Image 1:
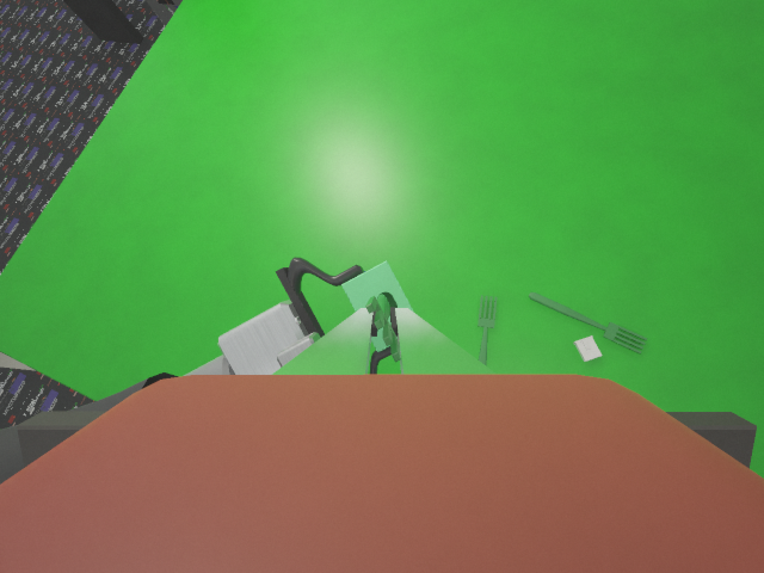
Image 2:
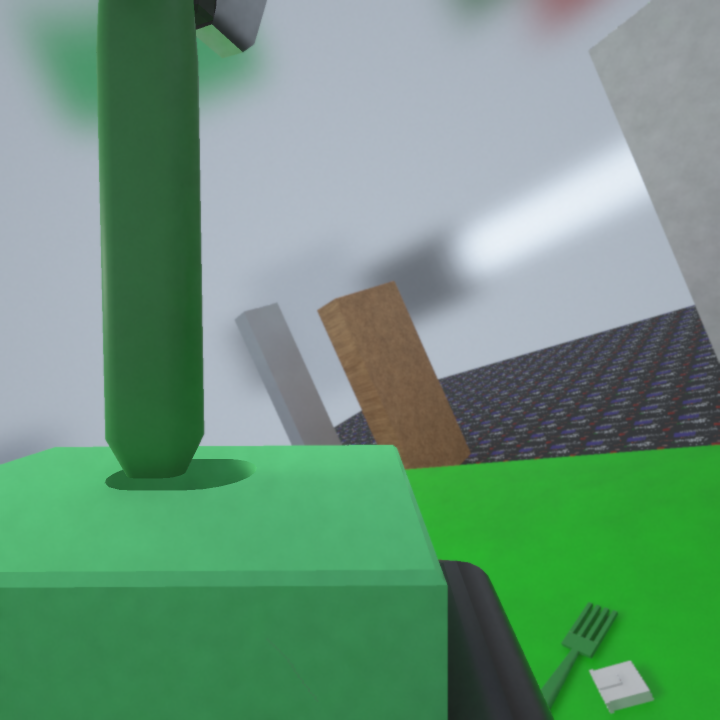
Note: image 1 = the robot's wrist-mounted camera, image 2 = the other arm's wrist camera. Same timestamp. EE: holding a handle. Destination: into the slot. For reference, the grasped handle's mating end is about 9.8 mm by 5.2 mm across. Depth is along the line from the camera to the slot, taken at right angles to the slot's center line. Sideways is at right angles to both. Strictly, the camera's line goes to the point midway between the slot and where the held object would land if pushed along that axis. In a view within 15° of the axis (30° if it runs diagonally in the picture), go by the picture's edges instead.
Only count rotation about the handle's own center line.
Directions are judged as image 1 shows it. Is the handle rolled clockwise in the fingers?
No
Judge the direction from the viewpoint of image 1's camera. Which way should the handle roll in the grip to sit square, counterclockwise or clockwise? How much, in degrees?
Clockwise, 28 degrees
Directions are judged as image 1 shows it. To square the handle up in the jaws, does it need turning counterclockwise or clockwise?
Clockwise
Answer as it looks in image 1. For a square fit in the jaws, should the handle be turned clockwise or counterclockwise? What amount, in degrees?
Clockwise, 28 degrees
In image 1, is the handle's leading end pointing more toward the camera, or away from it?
Away
